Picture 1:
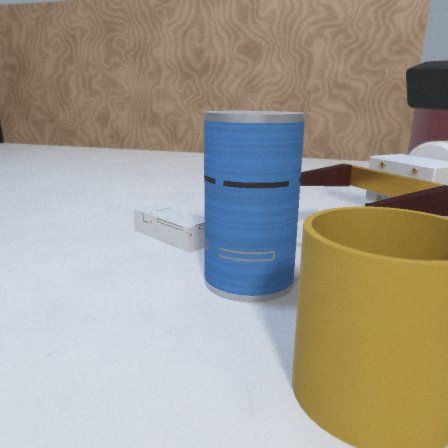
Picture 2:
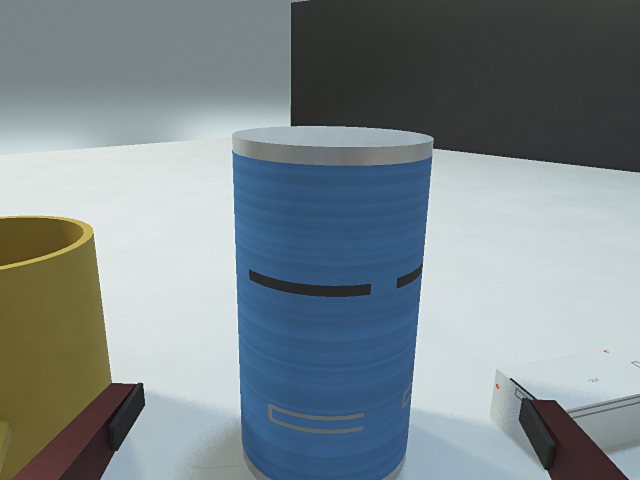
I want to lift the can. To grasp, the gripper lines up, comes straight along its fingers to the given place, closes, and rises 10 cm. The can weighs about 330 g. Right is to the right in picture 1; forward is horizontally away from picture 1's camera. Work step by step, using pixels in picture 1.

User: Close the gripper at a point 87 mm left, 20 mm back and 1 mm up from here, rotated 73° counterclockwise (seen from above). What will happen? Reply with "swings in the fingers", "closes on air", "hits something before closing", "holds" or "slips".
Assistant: Open fingertips: (137, 198) and (269, 195)
Their height above the table: 63 mm
Way in: a finger hits the can at (264, 186).
Answer: hits something before closing
